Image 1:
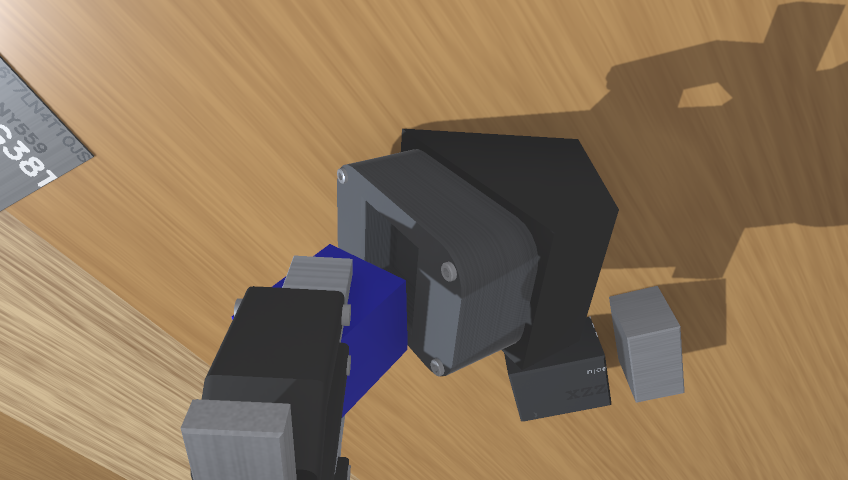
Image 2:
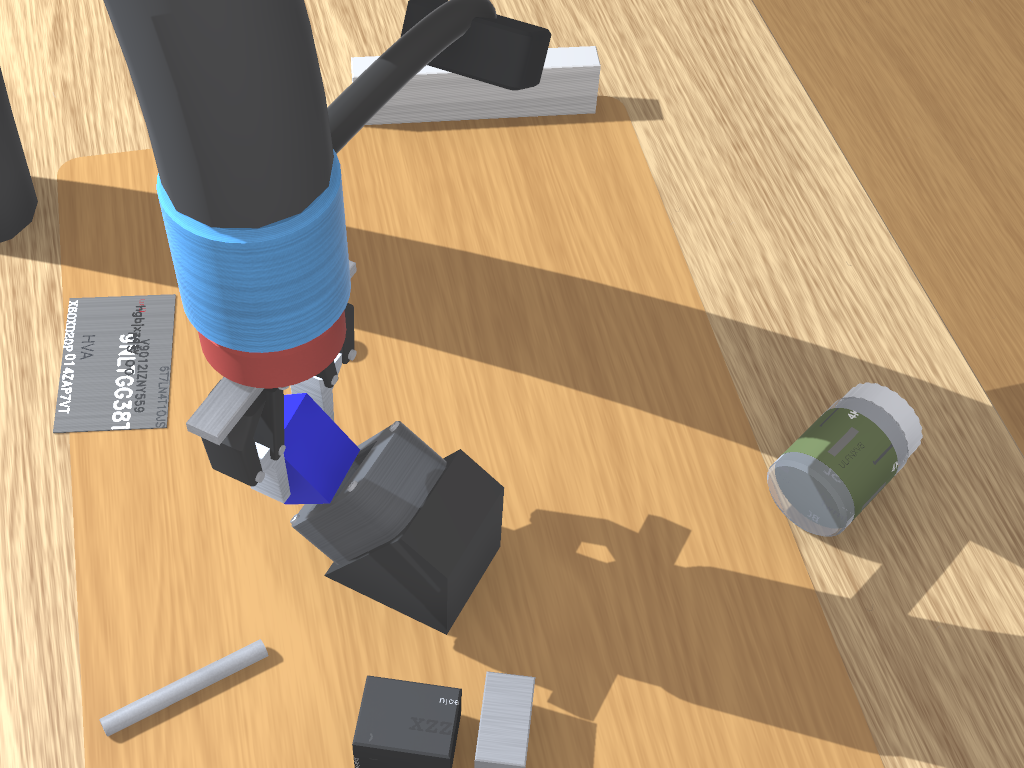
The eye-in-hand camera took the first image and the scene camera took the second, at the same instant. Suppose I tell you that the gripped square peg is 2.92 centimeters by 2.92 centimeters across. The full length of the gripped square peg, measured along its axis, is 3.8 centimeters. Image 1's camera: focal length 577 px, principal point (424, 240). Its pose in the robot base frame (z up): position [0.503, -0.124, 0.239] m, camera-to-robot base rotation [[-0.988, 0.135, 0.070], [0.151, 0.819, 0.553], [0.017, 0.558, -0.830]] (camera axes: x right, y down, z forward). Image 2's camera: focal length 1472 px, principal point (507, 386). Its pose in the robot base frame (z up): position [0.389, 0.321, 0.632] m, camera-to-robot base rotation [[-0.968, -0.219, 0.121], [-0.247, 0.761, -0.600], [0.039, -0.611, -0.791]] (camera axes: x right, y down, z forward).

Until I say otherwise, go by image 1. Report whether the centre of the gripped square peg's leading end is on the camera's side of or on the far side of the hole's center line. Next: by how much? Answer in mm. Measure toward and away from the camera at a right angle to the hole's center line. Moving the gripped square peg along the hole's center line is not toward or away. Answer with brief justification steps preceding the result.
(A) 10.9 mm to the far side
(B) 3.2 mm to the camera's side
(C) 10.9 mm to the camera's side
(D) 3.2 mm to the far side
Image 1: leading end at (369, 297), hole at (386, 265)
Image 2: leading end at (322, 477), hole at (342, 476)
Let g be the gap along the axis, d the offset away from image 1's camera, and s the offset downward in image 1
s ≈ 7.8 mm
In image 1 it looks 8.2 mm out along the axis: 0.9 g + 0.43 d - 0.01 s = 8.2
In image 2 it looks 5.6 mm across the axis (down is positive): 0.94 d + 0.33 s = 5.6
Solving: g = 7.7 mm, d = 3.2 mm
Answer: D
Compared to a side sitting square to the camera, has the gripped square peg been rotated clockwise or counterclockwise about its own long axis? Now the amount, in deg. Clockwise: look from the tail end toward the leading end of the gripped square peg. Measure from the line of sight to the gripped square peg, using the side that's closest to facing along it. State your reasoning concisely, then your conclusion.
Across its leading end, its midline runs from (334, 279) to (406, 316)
Square to the camera, that would run from (338, 262) to (400, 332)
So it's rolled about 36° counterclockwise
Answer: counterclockwise, 36°
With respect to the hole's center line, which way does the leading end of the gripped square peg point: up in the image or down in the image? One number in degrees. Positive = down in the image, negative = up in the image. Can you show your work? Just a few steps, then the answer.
Leading end at (369, 297)
10 mm back along its center line: (347, 316)
If it were straight, that would be at (340, 307)
The difference has a component of 10.3 px down in the image
At about 3.33 px/mm, that's 10.3 / 3.33 = 3.1 mm
Its tail end leans asin(3.1 / 10) = 18° that way, so its leading end points up in the image
Answer: -18
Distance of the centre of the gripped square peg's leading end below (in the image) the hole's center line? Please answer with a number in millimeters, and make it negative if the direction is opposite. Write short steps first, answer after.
Leading end at (369, 297), hole at (386, 265)
Gap along the axis ≈ 7.6 mm
Pushed straight in, it lands at (390, 289)
Its miss has a component of 24.7 px down in the image
Scale that way ≈ 3.17 px/mm
Offset = 24.7 / 3.17 = 7.8 mm
Answer: 7.8
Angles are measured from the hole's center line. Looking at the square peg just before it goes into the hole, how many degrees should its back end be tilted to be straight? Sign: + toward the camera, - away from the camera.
-12°
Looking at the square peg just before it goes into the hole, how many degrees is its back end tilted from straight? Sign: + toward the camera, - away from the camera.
+12°
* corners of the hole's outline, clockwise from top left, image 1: (363, 200), (416, 249), (410, 330), (361, 277)
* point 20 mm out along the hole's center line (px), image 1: (328, 284)
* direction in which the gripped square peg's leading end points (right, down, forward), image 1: [0.58, -0.50, 0.64]
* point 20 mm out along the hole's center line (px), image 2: (307, 447)
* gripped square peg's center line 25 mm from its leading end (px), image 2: (287, 441)
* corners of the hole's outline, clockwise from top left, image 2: (345, 460), (375, 442), (339, 494), (309, 511)
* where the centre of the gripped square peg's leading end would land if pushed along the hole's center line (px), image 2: (335, 488)
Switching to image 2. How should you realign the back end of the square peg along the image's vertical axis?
Tilt it down
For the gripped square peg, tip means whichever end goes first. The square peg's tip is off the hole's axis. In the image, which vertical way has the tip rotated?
Down
